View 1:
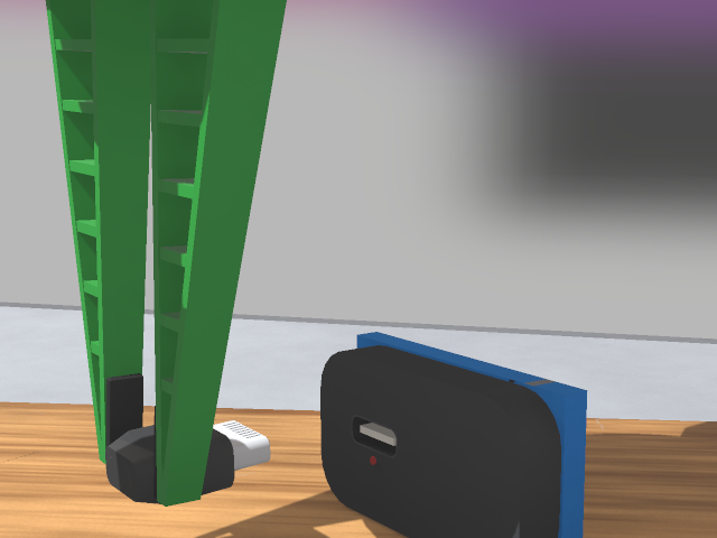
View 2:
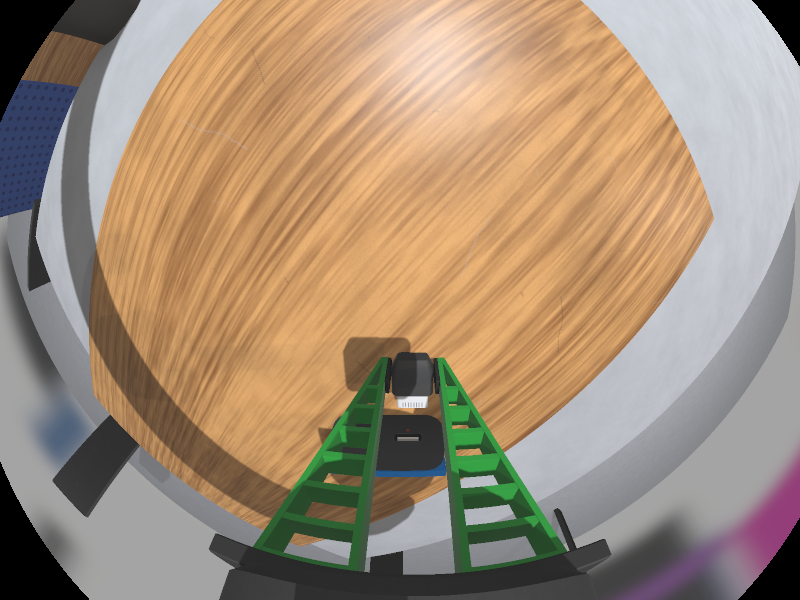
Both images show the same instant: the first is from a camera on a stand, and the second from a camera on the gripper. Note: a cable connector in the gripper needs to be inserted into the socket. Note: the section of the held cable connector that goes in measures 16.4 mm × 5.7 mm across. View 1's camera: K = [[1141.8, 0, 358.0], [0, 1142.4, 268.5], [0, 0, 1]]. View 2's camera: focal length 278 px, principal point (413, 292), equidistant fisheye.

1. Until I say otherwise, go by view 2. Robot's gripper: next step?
Tilt the cable connector's tail end 2 deg to the near side, pivoting on its tip. Move the cable connector 3 mm left and 4 mm to the far side. Then push it straight in.
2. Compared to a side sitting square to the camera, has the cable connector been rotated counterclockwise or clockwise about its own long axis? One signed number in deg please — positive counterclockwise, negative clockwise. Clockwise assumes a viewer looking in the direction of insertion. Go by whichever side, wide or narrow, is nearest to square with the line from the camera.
0
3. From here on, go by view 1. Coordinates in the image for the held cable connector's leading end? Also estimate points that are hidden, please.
(250, 440)
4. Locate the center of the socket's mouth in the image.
(373, 436)
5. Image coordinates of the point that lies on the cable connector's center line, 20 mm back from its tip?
(168, 461)
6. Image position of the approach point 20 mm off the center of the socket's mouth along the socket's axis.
(302, 451)
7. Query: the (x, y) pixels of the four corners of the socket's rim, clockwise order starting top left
(352, 414), (396, 431), (396, 458), (352, 440)
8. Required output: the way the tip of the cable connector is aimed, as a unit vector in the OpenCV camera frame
[0.80, -0.13, 0.58]
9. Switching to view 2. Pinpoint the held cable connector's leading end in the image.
(412, 404)
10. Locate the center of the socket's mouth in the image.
(407, 437)
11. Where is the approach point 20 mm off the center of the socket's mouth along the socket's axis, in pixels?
(407, 414)
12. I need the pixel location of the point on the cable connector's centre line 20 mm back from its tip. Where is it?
(412, 374)
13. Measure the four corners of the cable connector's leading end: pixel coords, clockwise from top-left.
(397, 401), (427, 401), (428, 408), (396, 408)
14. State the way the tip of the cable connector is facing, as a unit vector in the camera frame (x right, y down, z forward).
[0.00, 0.96, 0.28]
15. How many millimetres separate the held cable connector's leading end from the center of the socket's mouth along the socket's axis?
32 mm
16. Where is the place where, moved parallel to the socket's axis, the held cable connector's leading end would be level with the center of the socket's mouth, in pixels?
(412, 442)
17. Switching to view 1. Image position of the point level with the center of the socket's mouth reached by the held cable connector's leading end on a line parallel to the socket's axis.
(367, 416)
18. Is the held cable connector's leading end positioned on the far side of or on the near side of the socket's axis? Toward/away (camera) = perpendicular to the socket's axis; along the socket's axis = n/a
far side
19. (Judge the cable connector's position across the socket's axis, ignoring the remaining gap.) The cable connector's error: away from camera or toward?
Away from the camera.
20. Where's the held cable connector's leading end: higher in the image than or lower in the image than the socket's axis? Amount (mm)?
5 mm higher
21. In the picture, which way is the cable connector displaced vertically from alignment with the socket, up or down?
Up
